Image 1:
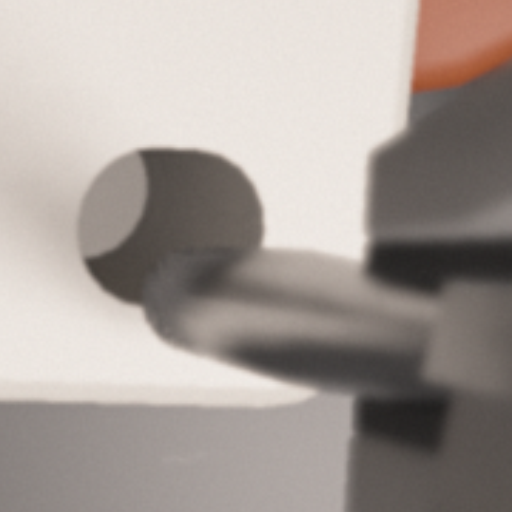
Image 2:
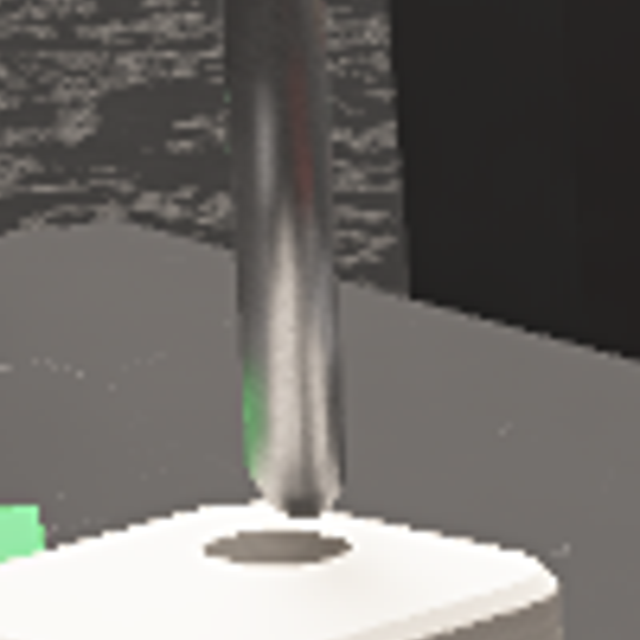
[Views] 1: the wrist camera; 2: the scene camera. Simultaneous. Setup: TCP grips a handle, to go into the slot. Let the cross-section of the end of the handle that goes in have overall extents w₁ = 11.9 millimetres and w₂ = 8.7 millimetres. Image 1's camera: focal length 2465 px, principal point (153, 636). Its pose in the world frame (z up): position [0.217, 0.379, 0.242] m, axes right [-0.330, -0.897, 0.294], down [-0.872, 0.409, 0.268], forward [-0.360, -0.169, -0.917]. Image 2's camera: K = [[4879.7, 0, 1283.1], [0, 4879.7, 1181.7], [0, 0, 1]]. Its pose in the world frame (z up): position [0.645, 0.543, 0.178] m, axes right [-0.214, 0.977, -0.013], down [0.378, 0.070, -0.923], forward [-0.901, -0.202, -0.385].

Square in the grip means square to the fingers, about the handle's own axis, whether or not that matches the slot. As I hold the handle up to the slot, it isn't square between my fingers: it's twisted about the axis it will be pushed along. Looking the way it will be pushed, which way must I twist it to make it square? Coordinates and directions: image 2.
Counterclockwise

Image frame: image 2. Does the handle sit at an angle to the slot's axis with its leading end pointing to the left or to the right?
Left

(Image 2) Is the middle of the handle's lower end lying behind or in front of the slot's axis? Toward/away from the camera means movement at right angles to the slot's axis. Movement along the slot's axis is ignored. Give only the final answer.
Behind

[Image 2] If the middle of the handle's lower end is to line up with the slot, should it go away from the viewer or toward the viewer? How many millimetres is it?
Toward, 5.7 mm

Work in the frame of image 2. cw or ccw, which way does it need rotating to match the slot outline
ccw

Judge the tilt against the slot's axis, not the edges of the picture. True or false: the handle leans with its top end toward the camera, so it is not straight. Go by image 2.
True
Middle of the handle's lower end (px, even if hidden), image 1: (204, 303)
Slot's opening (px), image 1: (172, 228)
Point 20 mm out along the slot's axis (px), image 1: (249, 258)
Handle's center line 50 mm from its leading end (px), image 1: (316, 321)
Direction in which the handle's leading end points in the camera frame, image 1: [-0.12, -0.16, 0.98]
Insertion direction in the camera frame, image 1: [-0.29, -0.27, 0.92]
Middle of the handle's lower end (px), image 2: (299, 505)
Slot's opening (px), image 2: (276, 547)
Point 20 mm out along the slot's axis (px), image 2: (258, 363)
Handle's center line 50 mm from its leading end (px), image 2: (275, 63)
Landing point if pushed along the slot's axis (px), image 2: (301, 532)
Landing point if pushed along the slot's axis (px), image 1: (193, 298)
